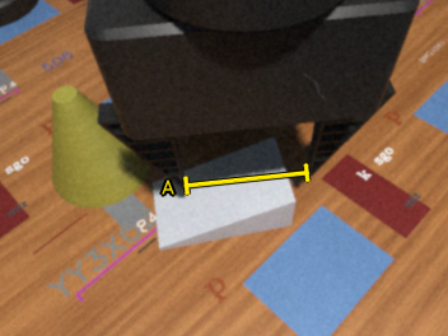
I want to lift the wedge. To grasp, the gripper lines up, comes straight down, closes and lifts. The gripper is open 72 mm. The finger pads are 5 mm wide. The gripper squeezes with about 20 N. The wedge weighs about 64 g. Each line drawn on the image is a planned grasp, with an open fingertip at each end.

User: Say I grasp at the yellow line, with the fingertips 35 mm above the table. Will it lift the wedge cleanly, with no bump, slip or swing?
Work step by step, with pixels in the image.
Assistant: Open fingertips: (186, 185) and (306, 172)
Way in: clear.
Between the pads: nothing. They close 6 mm short of it.
Answer: No.
